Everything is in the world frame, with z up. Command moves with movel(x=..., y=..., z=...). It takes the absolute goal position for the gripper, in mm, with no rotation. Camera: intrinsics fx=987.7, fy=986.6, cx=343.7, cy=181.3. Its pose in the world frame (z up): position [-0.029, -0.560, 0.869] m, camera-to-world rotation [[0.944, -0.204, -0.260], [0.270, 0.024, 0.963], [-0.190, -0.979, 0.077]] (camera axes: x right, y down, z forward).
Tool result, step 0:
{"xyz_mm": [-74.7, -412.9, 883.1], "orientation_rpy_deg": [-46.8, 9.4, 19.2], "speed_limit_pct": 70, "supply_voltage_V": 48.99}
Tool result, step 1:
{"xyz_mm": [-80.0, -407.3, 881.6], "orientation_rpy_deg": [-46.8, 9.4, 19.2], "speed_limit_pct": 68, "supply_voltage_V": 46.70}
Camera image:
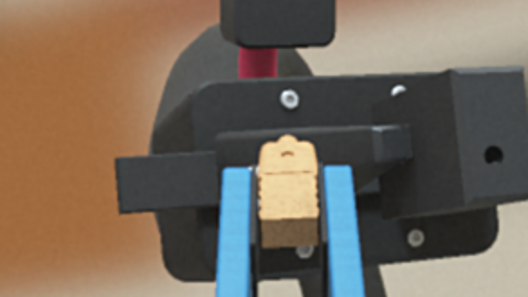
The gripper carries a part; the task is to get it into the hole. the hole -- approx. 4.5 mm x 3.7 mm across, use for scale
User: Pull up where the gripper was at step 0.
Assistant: [-74.7, -412.9, 883.1]
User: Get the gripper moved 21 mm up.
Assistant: movel(x=-80.0, y=-407.3, z=902.6)
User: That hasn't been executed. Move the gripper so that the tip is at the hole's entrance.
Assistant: movel(x=-45.6, y=-380.0, z=873.4)
